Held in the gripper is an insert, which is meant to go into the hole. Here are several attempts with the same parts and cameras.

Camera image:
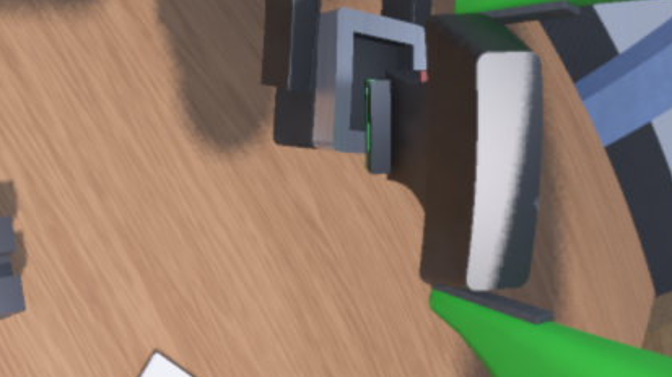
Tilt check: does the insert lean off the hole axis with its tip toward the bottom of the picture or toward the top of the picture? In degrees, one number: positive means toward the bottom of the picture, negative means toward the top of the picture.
-4
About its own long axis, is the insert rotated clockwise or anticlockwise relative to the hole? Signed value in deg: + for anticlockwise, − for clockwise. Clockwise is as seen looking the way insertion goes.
8
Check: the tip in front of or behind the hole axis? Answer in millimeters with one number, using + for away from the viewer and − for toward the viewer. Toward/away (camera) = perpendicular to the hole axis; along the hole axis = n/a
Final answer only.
-0.7
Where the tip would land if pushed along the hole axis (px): (382, 121)

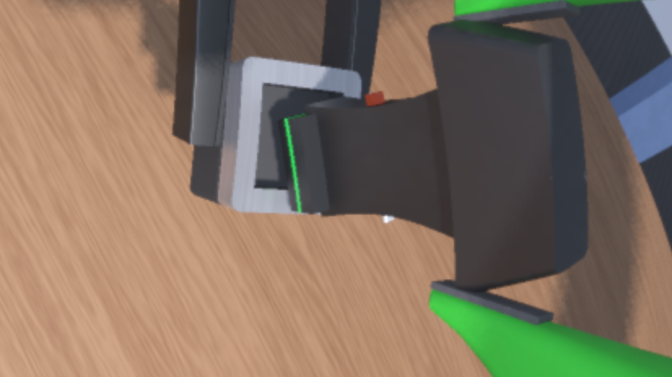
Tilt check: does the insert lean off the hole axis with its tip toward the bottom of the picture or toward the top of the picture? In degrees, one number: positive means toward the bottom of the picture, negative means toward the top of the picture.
4
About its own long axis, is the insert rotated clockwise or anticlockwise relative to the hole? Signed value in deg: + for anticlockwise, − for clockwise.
15
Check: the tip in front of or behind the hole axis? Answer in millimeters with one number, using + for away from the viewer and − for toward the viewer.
4.1
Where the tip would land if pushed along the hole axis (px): (316, 155)

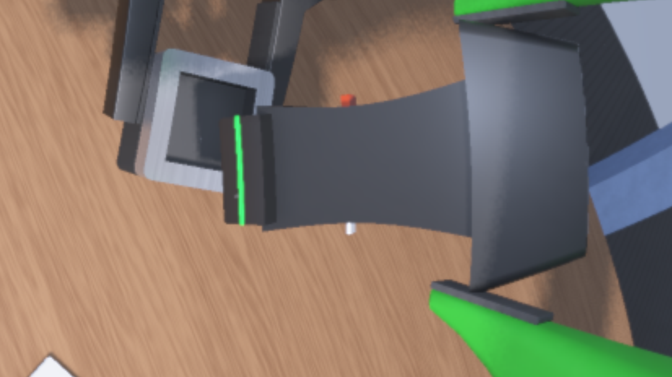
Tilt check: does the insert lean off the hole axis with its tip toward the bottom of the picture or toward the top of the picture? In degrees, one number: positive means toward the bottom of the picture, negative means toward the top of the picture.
8
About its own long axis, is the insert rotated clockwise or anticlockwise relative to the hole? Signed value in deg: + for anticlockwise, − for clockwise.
12
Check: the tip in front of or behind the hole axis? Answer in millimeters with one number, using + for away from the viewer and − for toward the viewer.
-5.2
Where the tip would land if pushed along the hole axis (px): (189, 157)

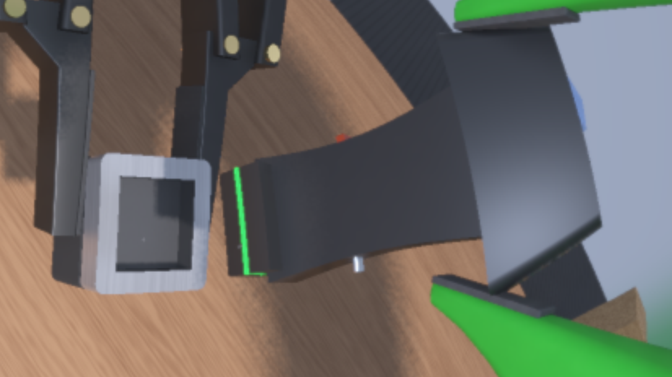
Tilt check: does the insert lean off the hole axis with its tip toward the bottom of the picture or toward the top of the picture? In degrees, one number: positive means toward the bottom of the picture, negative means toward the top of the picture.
13
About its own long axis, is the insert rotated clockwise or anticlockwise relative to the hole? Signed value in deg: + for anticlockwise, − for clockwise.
-3
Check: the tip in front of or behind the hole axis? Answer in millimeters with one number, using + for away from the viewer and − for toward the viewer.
1.7
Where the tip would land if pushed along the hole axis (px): (163, 224)

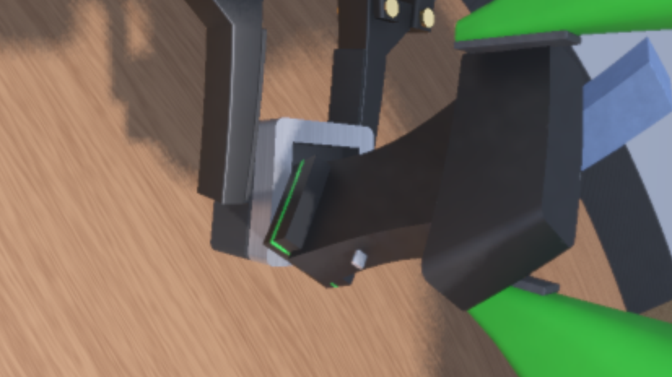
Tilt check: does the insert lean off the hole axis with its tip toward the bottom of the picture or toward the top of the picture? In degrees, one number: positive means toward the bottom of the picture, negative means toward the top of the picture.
15
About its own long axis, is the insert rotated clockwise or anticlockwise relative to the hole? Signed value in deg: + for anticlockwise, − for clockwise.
-30
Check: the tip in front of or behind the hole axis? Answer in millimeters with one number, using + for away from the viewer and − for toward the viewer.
-7.6
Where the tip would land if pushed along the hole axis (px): (295, 225)

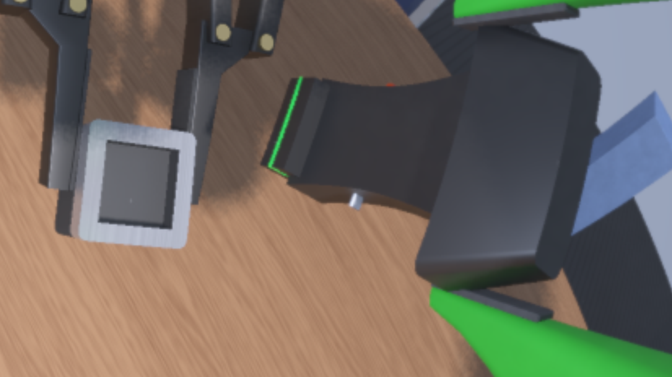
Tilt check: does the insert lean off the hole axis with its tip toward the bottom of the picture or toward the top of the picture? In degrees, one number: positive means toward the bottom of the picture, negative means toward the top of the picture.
-8
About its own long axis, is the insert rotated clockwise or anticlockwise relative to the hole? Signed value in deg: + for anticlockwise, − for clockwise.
-16
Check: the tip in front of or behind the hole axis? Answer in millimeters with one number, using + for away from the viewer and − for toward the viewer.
19.5
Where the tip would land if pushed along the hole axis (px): (204, 154)

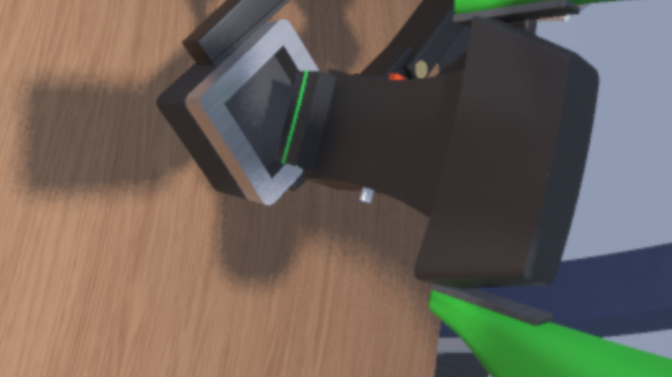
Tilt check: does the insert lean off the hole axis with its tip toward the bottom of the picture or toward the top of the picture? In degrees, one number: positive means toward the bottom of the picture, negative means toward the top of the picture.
-3
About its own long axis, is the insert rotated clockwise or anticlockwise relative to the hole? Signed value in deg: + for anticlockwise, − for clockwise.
36
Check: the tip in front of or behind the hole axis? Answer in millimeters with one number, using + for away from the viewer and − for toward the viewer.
2.3
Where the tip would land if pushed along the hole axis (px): (286, 125)

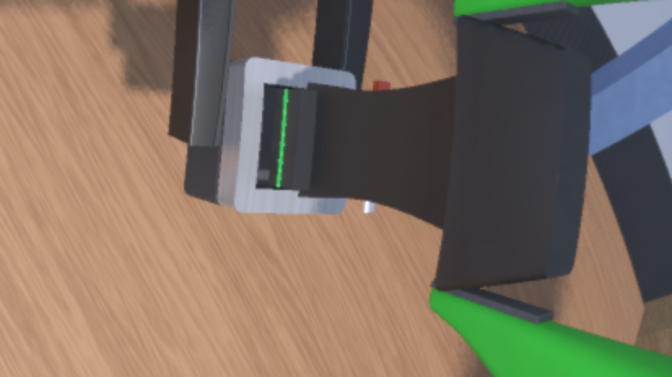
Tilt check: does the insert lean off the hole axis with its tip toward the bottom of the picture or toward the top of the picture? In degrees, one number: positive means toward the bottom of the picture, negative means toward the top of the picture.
0
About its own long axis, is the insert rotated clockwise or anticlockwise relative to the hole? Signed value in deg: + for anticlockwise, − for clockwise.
0
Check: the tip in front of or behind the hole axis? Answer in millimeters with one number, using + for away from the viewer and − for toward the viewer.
0.0
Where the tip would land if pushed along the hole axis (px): (300, 139)
